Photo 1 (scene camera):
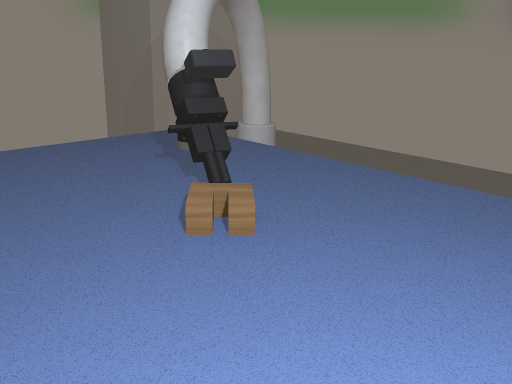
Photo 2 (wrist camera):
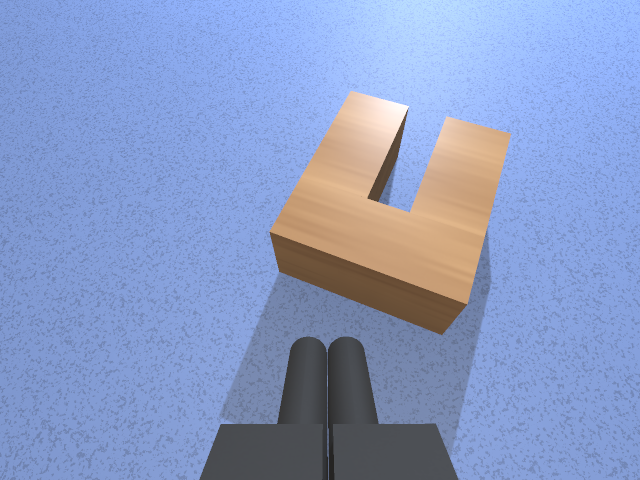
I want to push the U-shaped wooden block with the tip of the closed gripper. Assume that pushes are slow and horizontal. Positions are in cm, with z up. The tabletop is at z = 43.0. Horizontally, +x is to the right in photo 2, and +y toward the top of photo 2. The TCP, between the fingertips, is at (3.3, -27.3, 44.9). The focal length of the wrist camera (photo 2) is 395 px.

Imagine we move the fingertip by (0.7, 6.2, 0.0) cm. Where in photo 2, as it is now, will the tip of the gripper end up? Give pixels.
(343, 214)

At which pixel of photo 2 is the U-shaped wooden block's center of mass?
(391, 208)

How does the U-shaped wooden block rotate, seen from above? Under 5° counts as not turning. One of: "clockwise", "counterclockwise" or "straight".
clockwise

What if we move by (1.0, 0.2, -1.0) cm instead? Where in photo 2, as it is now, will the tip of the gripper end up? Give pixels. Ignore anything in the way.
(356, 369)

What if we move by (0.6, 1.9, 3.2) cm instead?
(348, 276)

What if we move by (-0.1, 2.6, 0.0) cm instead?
(325, 296)

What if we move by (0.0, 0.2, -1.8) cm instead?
(327, 373)
